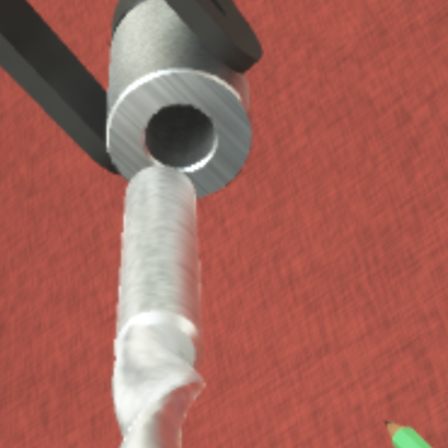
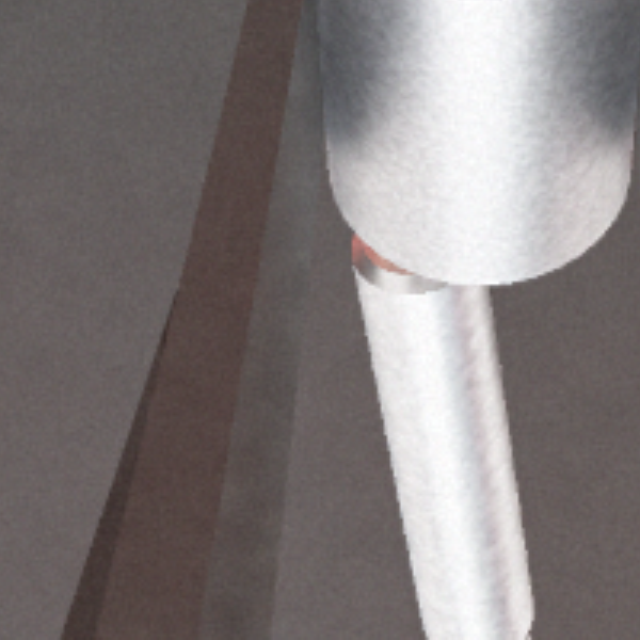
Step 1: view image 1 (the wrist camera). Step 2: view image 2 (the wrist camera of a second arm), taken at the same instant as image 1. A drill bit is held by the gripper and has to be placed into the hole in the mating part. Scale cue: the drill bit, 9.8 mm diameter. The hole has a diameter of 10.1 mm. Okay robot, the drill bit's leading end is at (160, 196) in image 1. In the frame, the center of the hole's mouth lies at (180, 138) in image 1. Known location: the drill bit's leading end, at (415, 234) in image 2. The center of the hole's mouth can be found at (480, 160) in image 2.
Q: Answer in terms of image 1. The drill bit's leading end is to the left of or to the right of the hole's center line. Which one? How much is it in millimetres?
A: 3 mm left
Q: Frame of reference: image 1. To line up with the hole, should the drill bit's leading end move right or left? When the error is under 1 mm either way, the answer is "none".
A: Right
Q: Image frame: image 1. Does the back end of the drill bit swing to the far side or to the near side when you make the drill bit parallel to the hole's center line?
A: Far side
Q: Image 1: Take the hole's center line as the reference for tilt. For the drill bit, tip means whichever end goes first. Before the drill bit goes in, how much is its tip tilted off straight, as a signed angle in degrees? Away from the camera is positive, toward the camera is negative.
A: +9°
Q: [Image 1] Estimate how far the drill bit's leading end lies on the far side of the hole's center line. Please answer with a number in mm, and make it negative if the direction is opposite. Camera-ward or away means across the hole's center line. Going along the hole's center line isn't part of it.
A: 4
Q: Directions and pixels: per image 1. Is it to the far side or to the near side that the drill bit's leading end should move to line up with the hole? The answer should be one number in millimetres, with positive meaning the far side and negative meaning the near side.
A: -4
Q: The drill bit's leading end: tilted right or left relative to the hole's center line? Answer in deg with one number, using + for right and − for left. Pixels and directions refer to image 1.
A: 0
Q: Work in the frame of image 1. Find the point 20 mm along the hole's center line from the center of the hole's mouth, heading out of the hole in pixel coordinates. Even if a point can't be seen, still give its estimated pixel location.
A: (182, 208)
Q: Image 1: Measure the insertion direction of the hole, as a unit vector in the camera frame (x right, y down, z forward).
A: [-0.02, -0.58, 0.82]
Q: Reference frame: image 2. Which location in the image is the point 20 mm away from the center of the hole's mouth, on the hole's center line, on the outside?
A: (480, 324)
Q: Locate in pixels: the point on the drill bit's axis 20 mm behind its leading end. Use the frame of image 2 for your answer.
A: (444, 408)
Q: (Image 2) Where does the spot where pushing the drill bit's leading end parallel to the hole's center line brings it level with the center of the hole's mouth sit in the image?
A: (412, 150)
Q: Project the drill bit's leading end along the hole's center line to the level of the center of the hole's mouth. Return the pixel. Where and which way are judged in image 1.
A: (160, 162)
